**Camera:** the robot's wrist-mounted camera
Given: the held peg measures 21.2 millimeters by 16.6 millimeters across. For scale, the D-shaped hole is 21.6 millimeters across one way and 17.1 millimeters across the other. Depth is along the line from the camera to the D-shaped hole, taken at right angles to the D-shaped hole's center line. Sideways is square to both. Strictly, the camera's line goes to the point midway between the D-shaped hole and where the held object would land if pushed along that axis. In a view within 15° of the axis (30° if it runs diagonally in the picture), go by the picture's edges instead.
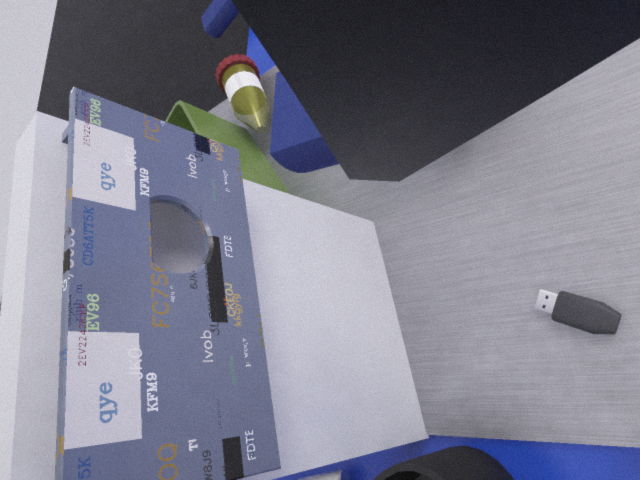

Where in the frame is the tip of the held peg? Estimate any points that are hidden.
[295, 123]
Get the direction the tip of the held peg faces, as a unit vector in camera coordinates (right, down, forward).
[-0.73, 0.08, 0.68]
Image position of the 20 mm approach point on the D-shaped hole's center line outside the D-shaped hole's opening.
[219, 200]
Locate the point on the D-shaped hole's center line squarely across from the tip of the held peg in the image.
[298, 139]
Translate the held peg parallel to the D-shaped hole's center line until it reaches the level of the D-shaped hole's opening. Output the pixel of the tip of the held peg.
[174, 220]
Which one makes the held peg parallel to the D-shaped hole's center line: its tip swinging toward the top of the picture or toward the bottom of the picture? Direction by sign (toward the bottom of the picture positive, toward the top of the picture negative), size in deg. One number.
13
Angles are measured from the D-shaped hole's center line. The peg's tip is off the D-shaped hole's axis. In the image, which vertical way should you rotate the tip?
Down
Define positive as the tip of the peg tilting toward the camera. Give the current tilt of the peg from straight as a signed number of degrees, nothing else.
-14
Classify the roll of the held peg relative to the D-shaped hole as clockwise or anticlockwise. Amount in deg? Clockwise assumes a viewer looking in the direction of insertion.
0 degrees
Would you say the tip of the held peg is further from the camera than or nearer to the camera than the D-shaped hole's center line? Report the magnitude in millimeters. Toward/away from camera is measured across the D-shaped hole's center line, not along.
further, 2.9 mm
